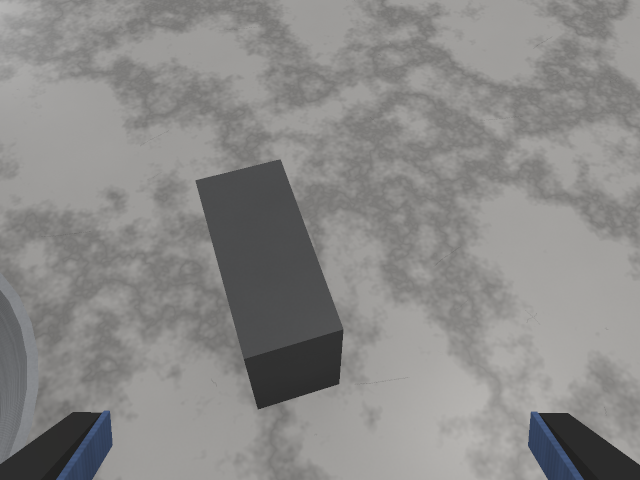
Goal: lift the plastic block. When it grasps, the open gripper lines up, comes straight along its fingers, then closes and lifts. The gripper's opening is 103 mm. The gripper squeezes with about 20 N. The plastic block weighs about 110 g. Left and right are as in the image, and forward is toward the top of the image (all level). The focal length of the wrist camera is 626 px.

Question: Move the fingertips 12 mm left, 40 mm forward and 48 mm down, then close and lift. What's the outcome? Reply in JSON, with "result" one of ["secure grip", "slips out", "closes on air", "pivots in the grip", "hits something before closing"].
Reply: {"result": "secure grip"}

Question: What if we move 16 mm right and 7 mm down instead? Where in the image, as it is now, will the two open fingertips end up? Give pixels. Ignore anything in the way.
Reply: (180, 435) and (582, 435)

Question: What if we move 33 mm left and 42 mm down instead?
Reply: (42, 465) and (381, 466)

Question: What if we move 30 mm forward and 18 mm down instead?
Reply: (146, 342) and (494, 342)

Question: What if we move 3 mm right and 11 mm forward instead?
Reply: (131, 384) and (533, 385)

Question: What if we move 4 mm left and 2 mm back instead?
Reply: (95, 436) and (514, 437)

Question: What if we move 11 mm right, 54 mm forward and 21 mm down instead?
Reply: (193, 276) and (515, 277)

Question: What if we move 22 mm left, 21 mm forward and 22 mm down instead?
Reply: (69, 377) and (420, 377)

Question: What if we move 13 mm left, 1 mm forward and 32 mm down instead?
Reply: (98, 452) and (452, 453)
